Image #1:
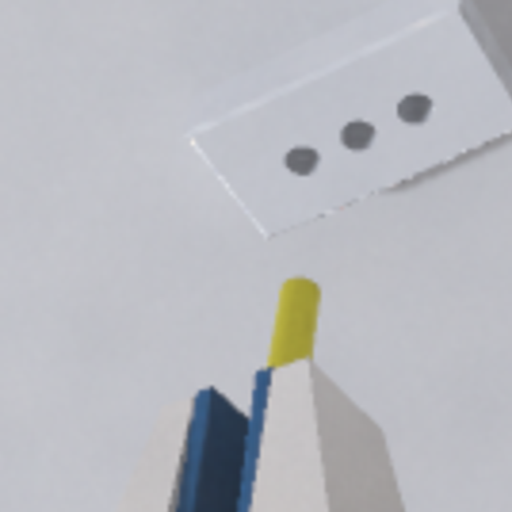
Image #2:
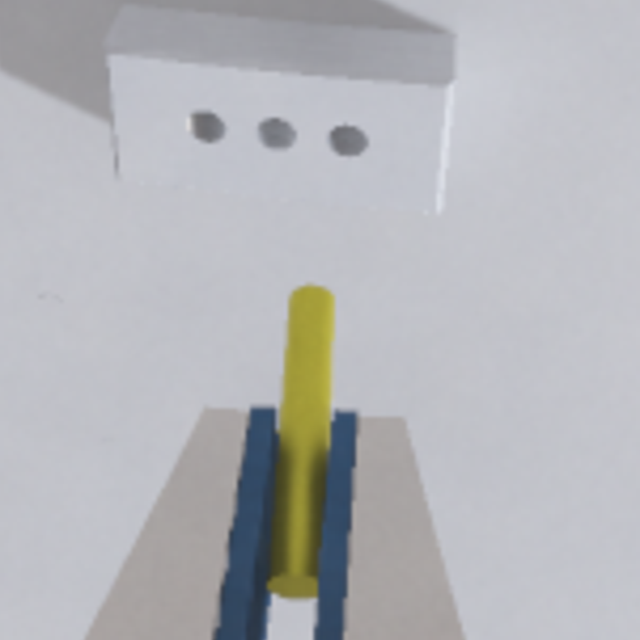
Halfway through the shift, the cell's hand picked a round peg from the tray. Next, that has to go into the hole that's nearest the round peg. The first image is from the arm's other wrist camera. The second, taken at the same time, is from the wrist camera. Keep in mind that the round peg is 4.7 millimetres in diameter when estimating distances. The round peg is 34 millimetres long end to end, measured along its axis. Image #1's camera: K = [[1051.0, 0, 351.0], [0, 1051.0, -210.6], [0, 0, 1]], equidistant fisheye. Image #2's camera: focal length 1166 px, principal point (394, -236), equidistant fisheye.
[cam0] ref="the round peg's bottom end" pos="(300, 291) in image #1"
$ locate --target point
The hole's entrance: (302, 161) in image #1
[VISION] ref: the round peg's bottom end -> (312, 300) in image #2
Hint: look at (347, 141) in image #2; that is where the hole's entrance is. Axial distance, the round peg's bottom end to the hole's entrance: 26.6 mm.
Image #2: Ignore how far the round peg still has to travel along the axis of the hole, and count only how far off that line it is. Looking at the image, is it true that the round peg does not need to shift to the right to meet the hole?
No

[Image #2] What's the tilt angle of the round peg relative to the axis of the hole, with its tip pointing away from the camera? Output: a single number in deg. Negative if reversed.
0.8

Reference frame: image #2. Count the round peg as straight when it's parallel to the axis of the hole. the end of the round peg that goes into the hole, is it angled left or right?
left
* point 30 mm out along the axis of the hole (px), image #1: (291, 314)
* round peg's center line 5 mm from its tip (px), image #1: (295, 322)
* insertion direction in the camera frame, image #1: [0.00, -0.27, 0.96]
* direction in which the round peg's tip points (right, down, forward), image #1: [0.07, -0.31, 0.95]
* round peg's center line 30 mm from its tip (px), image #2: (298, 547)
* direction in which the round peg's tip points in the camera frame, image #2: [-0.01, -0.35, 0.94]
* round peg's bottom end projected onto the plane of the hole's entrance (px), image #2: (339, 140)
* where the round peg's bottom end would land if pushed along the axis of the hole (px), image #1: (309, 158)
